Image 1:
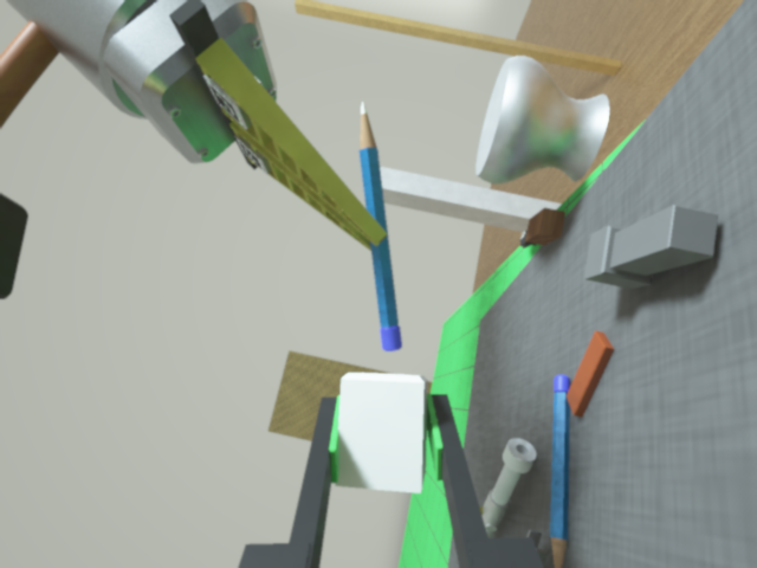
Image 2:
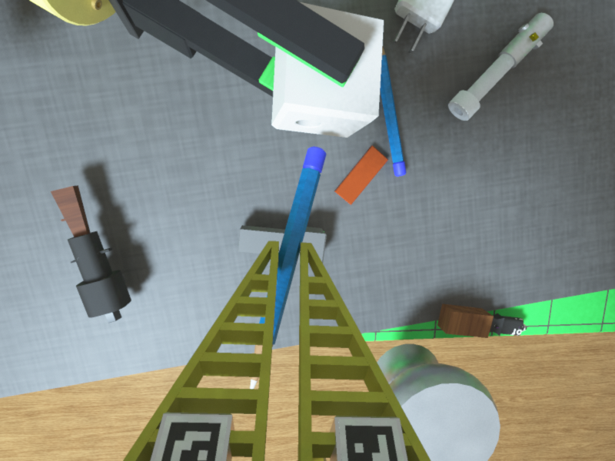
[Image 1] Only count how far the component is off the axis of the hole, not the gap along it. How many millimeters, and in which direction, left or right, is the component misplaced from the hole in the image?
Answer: 2.2 mm, right
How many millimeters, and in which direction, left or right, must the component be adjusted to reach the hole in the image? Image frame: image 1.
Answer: 2.2 mm, left
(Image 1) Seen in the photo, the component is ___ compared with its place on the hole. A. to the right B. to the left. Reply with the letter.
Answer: A
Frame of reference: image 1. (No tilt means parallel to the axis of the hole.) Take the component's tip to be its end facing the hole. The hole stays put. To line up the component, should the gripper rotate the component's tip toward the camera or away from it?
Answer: Rotate the tip 13.3° toward the camera.
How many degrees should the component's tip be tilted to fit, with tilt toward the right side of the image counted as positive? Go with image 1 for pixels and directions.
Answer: -8.9°
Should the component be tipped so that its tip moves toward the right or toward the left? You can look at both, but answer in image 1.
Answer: Its tip should move toward the left.
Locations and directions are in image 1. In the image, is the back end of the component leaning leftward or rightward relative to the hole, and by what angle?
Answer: Leftward, 8.9°
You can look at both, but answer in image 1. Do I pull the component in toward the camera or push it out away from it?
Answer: Pull it in toward the camera, 4.9 mm.
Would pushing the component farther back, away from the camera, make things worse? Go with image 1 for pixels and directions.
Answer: Yes
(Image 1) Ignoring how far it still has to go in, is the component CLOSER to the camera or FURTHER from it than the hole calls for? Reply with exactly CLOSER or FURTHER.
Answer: FURTHER
